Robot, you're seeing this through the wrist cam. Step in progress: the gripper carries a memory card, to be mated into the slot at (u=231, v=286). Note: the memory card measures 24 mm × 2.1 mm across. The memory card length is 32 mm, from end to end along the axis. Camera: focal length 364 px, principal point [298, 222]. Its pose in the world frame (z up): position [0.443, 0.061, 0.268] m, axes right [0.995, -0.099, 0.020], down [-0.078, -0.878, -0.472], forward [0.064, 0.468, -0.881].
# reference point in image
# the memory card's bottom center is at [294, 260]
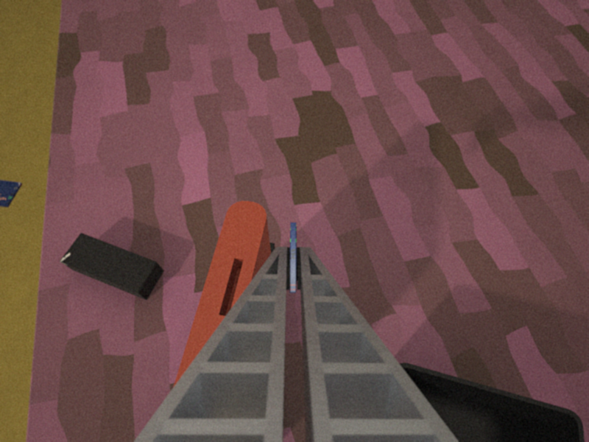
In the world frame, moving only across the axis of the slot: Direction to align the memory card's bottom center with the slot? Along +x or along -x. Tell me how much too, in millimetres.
28.0 mm -x
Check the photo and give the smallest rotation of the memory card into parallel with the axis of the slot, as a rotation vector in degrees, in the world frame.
[-20, 3, 0]
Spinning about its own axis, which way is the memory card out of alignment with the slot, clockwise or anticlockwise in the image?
It's out anticlockwise.
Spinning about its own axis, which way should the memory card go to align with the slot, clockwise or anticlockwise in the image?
It should go clockwise.
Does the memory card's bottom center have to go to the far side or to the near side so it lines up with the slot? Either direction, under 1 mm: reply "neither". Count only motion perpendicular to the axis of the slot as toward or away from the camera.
Near side
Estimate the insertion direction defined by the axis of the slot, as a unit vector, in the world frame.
[0.00, 0.00, -1.00]
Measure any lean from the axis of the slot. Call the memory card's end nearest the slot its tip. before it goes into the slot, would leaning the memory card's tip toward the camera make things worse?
no
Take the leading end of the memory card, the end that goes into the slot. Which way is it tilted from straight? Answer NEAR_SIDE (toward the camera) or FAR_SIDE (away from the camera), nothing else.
FAR_SIDE
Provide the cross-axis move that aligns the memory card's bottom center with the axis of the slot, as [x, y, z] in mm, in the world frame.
[-28.0, -5.9, 0.0]
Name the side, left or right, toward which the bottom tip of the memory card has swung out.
right
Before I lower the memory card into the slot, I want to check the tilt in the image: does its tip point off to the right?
Yes
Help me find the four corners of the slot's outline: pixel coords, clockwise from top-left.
[234, 258], [243, 259], [228, 316], [218, 314]
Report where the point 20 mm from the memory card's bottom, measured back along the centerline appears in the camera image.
[293, 258]
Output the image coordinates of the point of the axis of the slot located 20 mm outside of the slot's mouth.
[224, 269]
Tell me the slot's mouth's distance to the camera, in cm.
16.4 cm
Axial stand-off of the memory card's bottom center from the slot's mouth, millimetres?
8.8 mm
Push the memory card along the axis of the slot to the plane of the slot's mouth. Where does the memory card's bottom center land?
[294, 268]
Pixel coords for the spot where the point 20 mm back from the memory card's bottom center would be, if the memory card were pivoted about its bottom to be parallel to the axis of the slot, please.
[294, 240]
